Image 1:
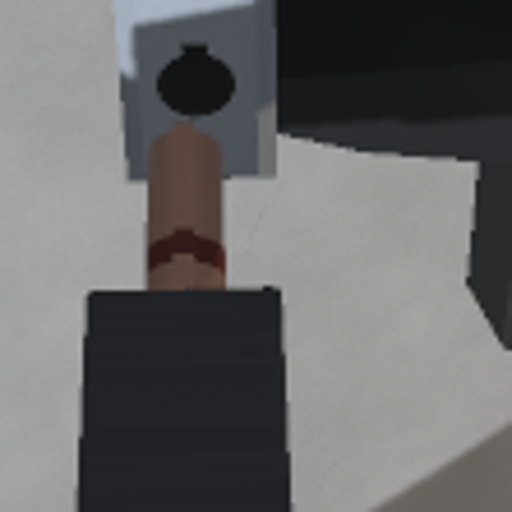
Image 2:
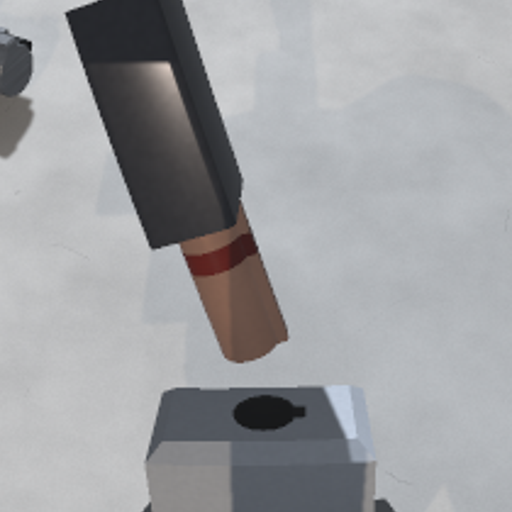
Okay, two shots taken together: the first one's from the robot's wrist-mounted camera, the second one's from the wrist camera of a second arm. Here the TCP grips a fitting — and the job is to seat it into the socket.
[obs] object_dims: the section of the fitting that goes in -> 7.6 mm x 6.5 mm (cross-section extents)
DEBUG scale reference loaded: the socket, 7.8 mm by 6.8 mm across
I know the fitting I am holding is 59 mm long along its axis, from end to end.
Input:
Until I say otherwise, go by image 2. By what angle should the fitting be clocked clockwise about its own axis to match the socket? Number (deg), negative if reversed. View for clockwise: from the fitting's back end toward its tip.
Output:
0
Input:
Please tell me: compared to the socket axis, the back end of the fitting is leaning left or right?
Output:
Left
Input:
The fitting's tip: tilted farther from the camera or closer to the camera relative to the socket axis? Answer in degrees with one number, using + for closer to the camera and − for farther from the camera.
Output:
1
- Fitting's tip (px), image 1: (185, 150)
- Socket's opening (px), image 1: (195, 85)
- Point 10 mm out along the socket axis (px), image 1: (196, 152)
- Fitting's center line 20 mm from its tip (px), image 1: (185, 350)
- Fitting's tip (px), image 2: (251, 347)
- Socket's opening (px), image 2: (264, 412)
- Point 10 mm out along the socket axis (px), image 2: (261, 338)
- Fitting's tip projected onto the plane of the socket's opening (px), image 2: (254, 407)
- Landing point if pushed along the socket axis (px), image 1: (185, 95)
